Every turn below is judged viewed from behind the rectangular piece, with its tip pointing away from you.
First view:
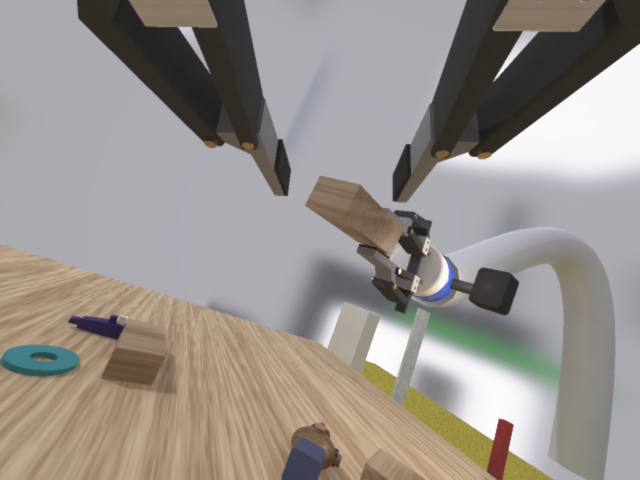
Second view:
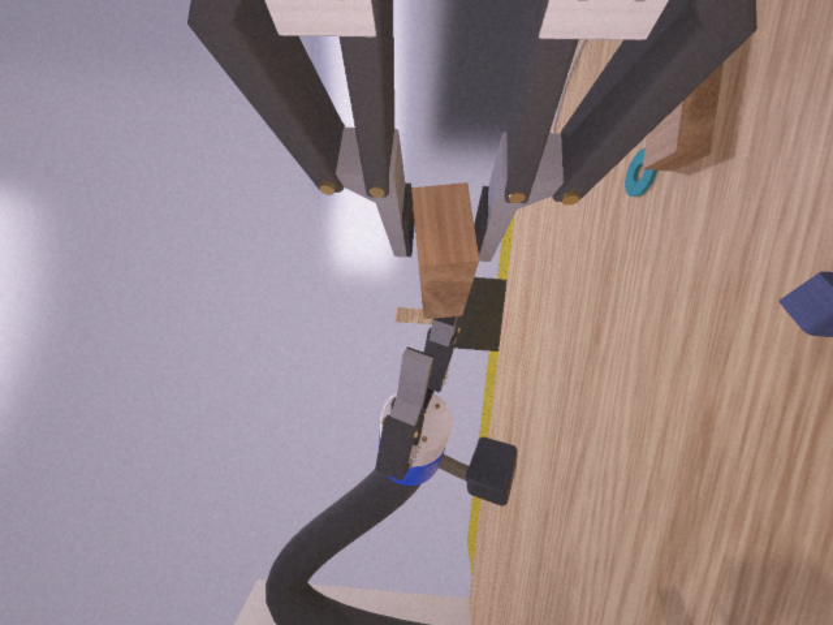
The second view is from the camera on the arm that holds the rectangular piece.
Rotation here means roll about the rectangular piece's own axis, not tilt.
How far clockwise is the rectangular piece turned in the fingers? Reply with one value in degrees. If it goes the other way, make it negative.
-9.3

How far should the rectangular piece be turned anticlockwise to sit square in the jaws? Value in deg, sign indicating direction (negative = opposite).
-9.3
